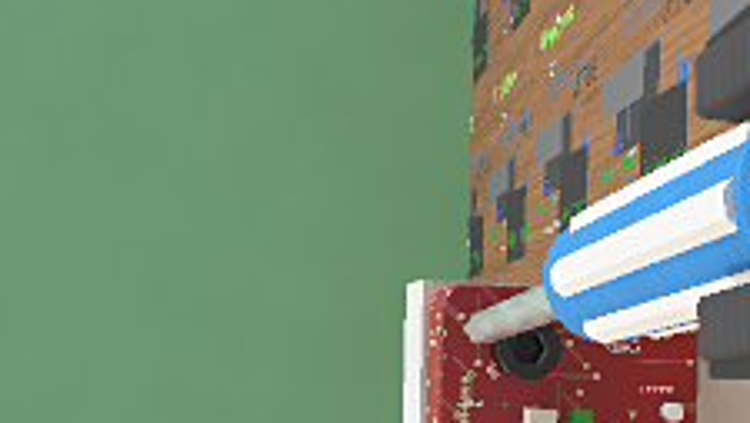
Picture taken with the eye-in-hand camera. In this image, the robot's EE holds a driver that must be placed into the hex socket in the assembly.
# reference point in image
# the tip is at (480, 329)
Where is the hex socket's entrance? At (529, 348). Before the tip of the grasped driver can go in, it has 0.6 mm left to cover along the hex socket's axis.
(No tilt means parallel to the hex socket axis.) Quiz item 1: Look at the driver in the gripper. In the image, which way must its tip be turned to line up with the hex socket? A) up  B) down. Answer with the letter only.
A
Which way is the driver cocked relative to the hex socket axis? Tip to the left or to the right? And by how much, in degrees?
6 deg left
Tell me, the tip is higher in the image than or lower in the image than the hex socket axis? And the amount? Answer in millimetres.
4.2 mm higher
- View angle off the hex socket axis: 12 deg
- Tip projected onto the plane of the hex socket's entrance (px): (479, 329)
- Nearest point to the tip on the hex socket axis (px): (530, 348)
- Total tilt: 8 deg
